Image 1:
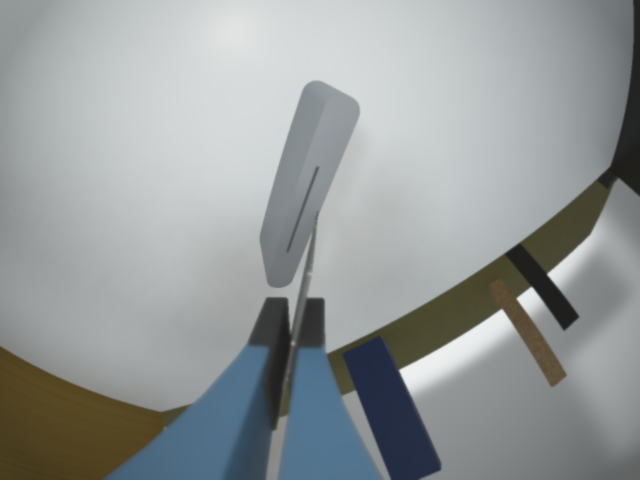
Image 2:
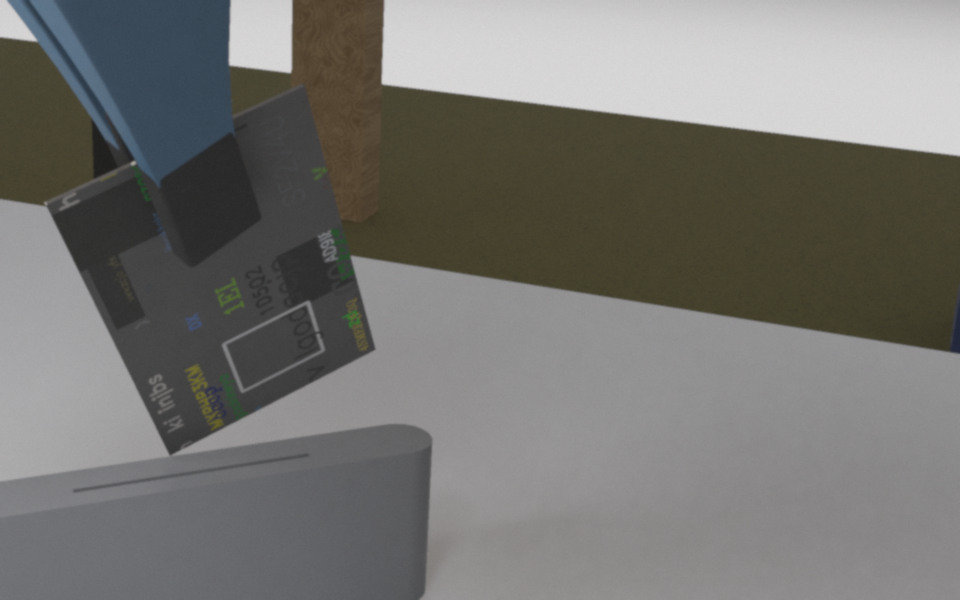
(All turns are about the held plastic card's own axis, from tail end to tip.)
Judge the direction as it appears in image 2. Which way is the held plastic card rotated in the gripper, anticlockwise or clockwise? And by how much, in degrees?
13 degrees clockwise
